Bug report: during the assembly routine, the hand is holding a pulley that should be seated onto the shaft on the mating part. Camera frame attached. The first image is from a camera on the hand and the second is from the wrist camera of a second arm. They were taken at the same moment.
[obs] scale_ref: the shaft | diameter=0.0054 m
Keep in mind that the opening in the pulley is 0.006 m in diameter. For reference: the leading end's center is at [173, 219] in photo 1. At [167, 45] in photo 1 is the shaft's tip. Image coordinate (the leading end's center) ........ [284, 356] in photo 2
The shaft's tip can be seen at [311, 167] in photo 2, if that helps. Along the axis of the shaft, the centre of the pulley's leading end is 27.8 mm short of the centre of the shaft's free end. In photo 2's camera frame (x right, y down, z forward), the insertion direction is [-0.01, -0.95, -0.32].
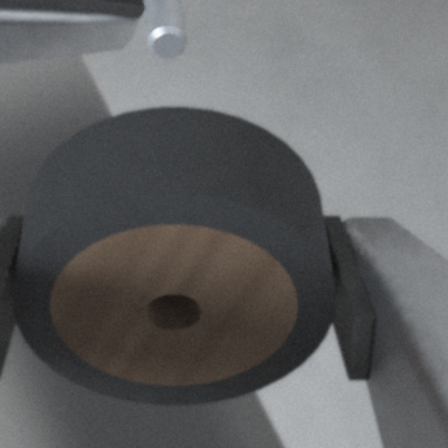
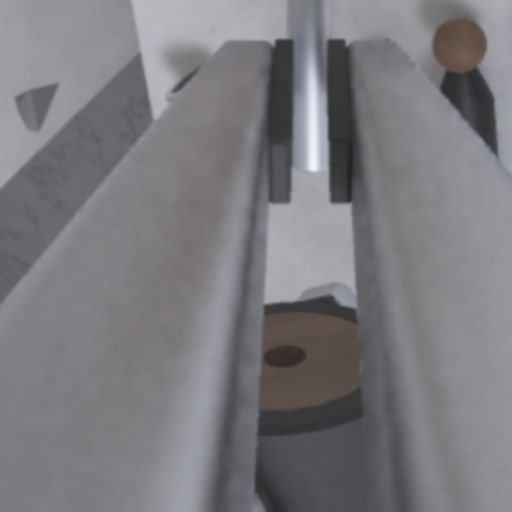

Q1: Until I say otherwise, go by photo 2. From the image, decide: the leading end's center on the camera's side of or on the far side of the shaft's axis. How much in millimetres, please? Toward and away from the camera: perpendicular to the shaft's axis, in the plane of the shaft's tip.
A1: Far side, 0.3 mm

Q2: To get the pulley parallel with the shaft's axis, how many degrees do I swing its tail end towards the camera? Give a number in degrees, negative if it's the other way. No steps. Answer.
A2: -4.9

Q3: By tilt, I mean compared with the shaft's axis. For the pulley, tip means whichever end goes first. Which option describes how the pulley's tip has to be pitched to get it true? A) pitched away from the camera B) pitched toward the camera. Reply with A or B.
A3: B

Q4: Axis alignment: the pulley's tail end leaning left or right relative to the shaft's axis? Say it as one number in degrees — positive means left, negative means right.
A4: -2.9

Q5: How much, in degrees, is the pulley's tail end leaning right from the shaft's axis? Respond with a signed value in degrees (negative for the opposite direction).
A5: 2.9
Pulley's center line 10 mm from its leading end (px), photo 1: [173, 282]
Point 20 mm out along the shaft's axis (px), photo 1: [177, 150]
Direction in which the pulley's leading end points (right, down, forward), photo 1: [0.01, -0.71, 0.70]
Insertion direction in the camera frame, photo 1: [-0.05, -0.76, 0.64]
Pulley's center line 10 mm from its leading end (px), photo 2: [289, 421]
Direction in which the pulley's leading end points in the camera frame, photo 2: [-0.06, -0.97, -0.24]
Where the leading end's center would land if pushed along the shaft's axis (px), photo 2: [280, 166]
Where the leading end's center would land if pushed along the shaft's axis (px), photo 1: [160, 67]

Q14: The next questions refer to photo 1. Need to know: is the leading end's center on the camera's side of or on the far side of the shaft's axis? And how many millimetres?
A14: Far side, 3.6 mm

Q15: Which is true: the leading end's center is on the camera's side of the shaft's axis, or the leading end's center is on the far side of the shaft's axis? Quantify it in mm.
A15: Far side, 3.6 mm
